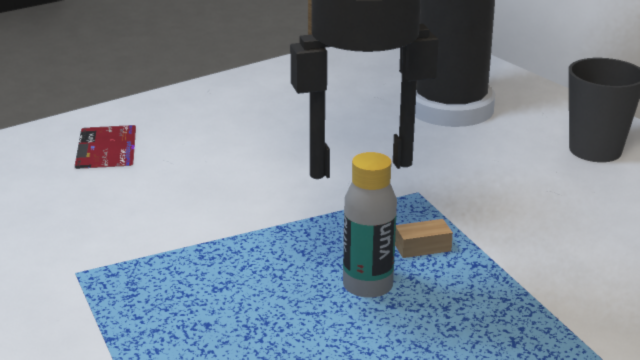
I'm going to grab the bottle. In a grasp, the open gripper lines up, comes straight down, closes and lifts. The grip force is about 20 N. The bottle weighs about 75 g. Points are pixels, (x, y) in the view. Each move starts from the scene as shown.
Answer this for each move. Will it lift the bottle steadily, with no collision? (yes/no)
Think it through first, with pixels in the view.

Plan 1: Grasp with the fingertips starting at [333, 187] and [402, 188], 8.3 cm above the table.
Way in: clear.
The fingers overlap it by 2.3 cm from their tips.
Width at the pads: 3.0 cm
Once gripped, the pads press on it about 20° from head-on.
Weight: about 75 g
Center of mass: [369, 229], 0.1 cm horizontally from the middle of where it's gripped
The pads can hold that.
Answer: yes

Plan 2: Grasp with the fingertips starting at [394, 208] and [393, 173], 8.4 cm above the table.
Way in: clear.
The fingers overlap it by 2.1 cm from their tips.
They meet a corner or a slope.
That's too steep for friction to hold.
Answer: no

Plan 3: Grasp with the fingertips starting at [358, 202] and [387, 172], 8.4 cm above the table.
Way in: clear.
The fingers overlap it by 2.1 cm from their tips.
Width at the pads: 2.9 cm
Once gripped, the pads press on it about 20° from head-on.
Weight: about 75 g
Center of mass: [369, 229], 0.1 cm horizontally from the middle of where it's gripped
The pads can hold that.
Answer: yes

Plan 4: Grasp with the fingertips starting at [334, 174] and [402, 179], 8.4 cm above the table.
Way in: clear.
The fingers overlap it by 2.2 cm from their tips.
They meet a corner or a slope.
That's too steep for friction to hold.
Answer: no

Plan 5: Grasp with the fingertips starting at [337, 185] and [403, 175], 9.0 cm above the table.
Way in: clear.
The fingers overlap it by 1.6 cm from their tips.
Width at the pads: 2.7 cm
Once gripped, the pads press on it head-on.
Weight: about 75 g
Center of mass: [369, 229], 0.0 cm horizontally from the middle of where it's gripped
The pads can hold that.
Answer: yes

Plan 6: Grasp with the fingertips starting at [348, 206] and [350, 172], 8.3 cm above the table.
Way in: clear.
The fingers overlap it by 2.3 cm from their tips.
They meet a corner or a slope.
That's too steep for friction to hold.
Answer: no

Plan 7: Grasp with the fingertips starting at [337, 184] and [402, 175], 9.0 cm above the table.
Way in: clear.
The fingers overlap it by 1.5 cm from their tips.
Width at the pads: 2.7 cm
Once gripped, the pads press on it head-on.
Weight: about 75 g
Center of mass: [369, 229], 0.1 cm horizontally from the middle of where it's gripped
The pads can hold that.
Answer: yes

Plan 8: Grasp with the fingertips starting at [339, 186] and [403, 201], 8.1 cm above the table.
Way in: clear.
The fingers overlap it by 2.5 cm from their tips.
Width at the pads: 3.2 cm
Once gripped, the pads press on it about 20° from head-on.
Weight: about 75 g
Center of mass: [369, 229], 0.4 cm horizontally from the middle of where it's gripped
The pads can hold that.
Answer: yes
